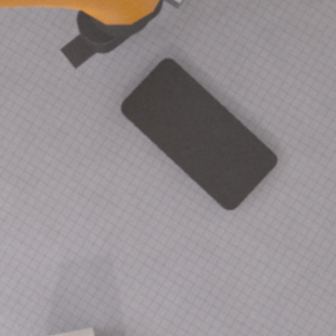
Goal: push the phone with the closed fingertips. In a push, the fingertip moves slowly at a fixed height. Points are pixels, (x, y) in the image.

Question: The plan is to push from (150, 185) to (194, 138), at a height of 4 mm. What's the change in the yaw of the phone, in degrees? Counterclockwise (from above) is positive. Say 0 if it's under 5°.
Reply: 0
